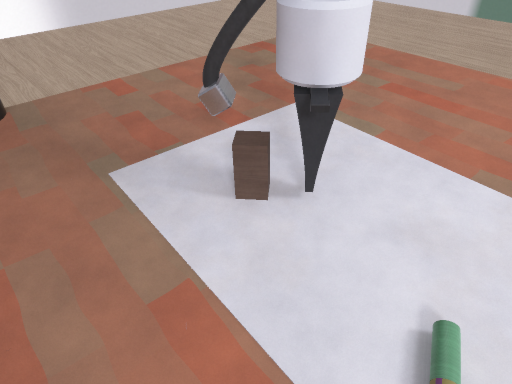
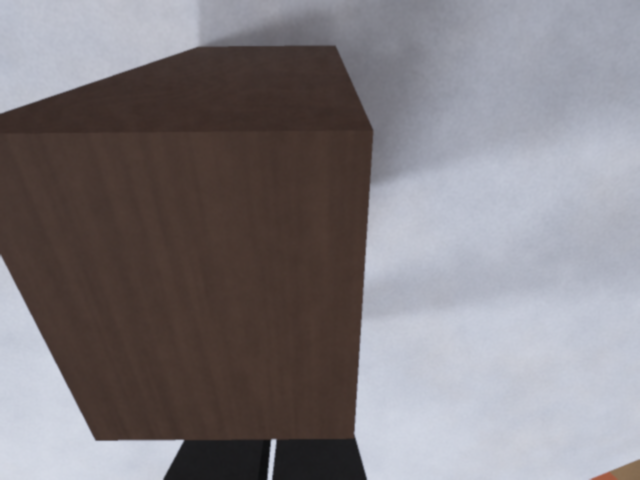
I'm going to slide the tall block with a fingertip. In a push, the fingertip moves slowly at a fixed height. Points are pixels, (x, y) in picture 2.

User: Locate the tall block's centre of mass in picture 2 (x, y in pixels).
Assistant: [252, 182]
